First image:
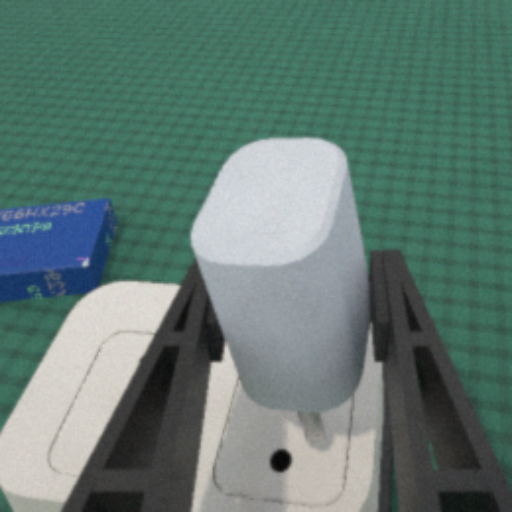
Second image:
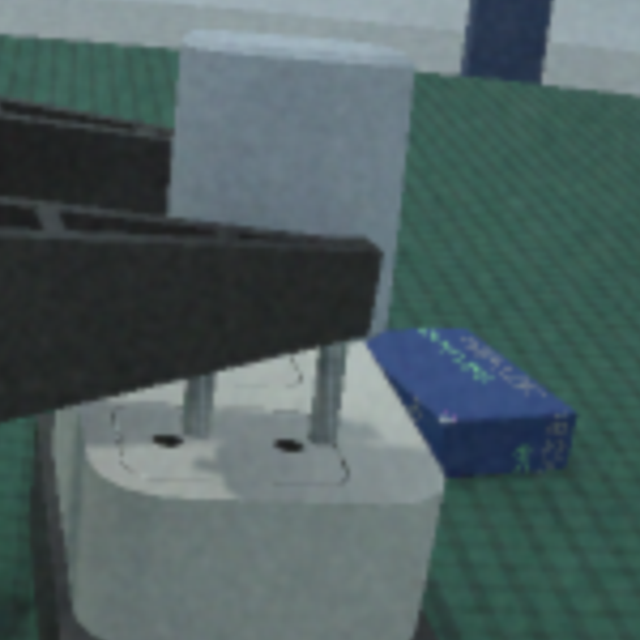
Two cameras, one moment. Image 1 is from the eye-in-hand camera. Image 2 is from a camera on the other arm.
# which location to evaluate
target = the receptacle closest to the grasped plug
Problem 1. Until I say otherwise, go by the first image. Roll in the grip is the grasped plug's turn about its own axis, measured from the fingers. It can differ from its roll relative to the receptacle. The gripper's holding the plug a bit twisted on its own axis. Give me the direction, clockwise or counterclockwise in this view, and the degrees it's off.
Clockwise, 12°
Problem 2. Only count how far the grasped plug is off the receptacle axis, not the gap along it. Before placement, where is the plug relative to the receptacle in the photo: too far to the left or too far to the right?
It's too far to the right.
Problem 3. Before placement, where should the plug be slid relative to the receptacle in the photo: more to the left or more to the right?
It should be slid more to the left.
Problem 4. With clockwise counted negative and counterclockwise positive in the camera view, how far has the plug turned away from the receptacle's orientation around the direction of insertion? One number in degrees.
-3°
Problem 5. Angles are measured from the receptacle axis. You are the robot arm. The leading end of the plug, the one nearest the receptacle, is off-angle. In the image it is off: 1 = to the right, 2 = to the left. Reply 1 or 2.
1
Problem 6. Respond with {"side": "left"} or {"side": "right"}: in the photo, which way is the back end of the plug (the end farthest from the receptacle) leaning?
{"side": "left"}
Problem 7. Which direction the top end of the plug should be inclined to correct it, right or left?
It should be inclined to the right.
